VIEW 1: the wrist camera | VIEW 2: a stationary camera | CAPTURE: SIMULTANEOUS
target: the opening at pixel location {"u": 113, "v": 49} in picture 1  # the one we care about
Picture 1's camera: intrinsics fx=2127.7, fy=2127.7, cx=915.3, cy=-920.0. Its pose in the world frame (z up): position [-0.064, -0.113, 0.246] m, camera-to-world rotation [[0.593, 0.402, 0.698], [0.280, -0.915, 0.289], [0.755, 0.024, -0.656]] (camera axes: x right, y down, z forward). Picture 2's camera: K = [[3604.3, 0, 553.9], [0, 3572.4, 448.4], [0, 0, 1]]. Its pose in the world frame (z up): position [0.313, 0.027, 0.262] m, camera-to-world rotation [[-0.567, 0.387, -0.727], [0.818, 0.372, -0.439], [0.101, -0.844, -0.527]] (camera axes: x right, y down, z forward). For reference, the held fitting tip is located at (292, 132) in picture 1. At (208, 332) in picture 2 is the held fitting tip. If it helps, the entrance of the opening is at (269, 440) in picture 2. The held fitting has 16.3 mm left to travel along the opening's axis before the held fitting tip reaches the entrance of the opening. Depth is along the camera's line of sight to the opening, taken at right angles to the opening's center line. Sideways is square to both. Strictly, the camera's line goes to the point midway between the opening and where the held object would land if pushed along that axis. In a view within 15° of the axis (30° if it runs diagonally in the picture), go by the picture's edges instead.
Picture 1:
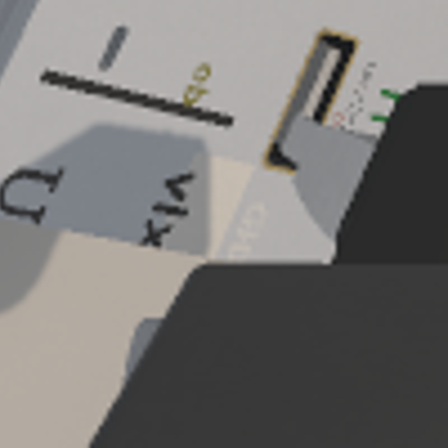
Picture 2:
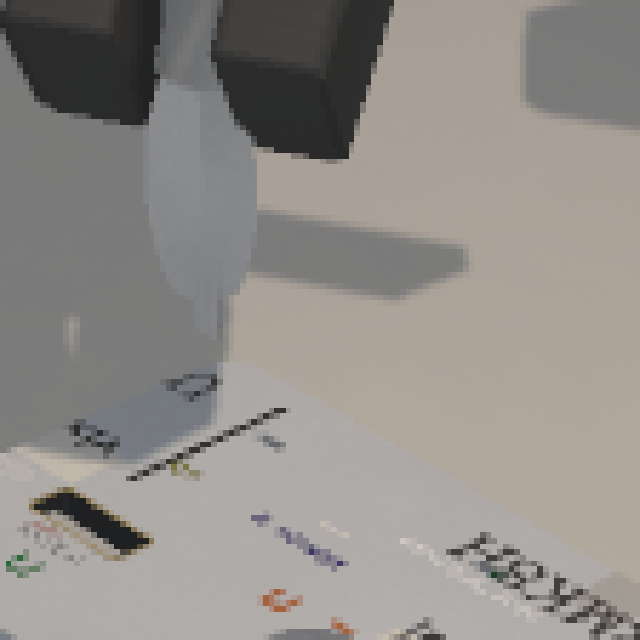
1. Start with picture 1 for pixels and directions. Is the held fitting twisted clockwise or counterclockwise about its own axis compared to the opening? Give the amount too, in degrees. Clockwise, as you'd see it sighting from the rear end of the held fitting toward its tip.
Hard to tell from this view: somewhere between 12.0 deg clockwise and 22.0 deg counterclockwise. A closer look or another angle would help.

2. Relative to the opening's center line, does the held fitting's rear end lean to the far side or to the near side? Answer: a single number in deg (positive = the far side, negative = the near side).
4.5

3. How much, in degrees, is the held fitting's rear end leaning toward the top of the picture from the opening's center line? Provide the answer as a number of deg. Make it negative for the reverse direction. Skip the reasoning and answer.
-2.6

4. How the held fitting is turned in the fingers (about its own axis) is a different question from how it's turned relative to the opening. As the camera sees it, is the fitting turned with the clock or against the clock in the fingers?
with

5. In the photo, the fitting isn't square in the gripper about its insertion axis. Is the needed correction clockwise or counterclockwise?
Counterclockwise

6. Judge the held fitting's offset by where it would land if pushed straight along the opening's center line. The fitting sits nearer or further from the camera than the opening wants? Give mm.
Further, 9.3 mm.
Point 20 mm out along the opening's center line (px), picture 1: (233, 125)
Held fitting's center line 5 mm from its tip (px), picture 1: (325, 156)
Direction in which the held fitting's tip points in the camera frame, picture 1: [-0.77, -0.11, 0.63]
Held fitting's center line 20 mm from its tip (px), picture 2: (200, 151)
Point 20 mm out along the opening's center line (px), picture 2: (281, 270)
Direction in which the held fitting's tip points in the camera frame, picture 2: [-0.01, 0.84, 0.54]
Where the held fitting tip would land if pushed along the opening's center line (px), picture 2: (200, 471)
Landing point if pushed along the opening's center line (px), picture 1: (193, 71)

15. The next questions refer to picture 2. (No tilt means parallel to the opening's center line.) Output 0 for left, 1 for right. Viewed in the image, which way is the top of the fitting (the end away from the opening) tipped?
0

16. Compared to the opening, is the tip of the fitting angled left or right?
Right.
